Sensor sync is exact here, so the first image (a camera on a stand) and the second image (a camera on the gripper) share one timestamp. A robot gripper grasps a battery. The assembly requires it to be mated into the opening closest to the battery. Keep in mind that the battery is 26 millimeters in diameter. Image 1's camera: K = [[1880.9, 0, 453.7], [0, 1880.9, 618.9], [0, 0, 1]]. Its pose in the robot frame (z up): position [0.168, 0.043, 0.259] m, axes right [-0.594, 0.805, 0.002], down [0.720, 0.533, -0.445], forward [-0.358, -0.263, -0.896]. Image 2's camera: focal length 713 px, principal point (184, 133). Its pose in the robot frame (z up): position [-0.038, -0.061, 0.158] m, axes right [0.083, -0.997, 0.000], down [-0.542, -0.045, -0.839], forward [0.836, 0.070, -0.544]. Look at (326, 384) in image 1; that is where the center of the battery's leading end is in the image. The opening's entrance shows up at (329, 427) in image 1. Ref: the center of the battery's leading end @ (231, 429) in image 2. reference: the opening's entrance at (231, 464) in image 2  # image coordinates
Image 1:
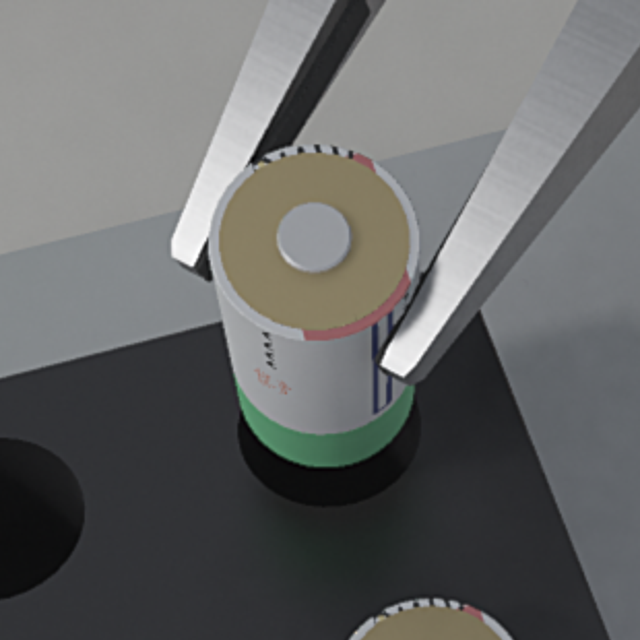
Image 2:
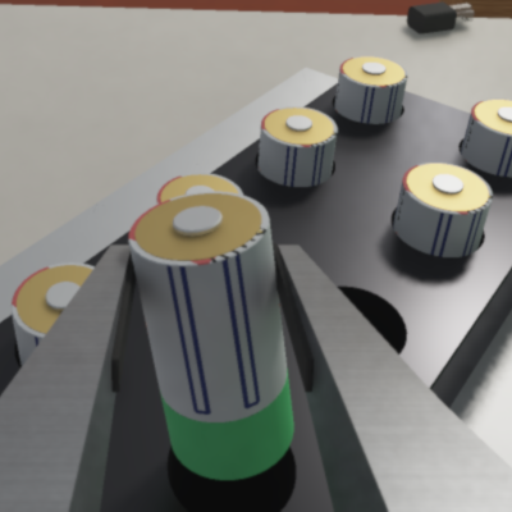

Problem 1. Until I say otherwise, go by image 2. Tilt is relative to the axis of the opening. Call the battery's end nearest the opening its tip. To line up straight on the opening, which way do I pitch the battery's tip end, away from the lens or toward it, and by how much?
Away from the lens, 9°
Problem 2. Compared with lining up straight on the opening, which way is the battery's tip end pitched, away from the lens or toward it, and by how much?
Toward the lens, 9°
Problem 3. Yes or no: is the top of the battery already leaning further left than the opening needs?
yes
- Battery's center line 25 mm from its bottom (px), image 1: (321, 319)
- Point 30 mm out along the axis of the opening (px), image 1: (317, 312)
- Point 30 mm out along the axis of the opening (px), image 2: (237, 375)
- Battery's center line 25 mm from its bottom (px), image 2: (216, 333)
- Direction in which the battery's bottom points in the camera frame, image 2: [0.15, 0.91, 0.38]
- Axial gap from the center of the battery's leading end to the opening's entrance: 12.5 mm
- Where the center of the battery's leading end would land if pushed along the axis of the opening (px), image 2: (229, 464)
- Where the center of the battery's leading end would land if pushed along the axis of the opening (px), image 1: (331, 429)
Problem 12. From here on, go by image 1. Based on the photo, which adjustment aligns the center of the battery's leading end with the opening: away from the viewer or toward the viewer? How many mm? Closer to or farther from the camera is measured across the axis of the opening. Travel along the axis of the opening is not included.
0.4 mm away
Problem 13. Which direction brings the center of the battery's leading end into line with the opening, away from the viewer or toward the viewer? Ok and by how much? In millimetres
0.4 mm away
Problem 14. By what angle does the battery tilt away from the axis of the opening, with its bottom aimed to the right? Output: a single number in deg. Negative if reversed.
0
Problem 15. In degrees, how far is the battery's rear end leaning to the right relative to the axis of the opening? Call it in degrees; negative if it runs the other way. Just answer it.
0
